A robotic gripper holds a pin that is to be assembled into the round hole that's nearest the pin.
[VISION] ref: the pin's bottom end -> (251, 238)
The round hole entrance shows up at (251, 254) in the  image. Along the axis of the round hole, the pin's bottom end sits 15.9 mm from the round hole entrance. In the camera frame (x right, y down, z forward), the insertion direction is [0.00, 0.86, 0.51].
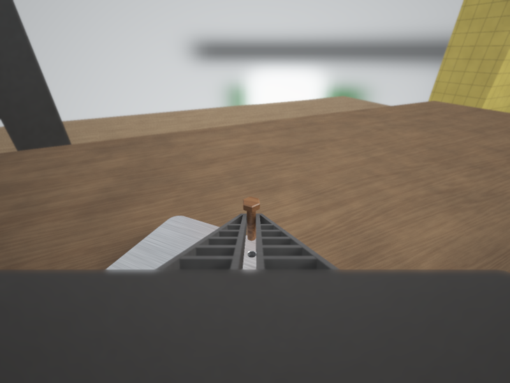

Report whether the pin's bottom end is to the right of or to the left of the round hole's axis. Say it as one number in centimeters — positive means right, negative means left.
-0.01

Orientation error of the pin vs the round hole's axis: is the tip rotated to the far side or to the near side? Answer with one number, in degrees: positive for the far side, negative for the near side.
2

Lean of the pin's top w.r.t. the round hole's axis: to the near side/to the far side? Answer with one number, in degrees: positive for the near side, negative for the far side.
2

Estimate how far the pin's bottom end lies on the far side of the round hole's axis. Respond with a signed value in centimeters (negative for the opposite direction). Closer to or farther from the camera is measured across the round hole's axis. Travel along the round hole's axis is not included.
-0.22
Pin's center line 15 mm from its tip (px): (251, 220)
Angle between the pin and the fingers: 67 deg
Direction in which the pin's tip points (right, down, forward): [0.00, 0.84, 0.54]
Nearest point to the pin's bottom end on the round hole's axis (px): (251, 236)
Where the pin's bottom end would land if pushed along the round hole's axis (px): (251, 256)
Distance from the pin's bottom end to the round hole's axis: 0.22 cm
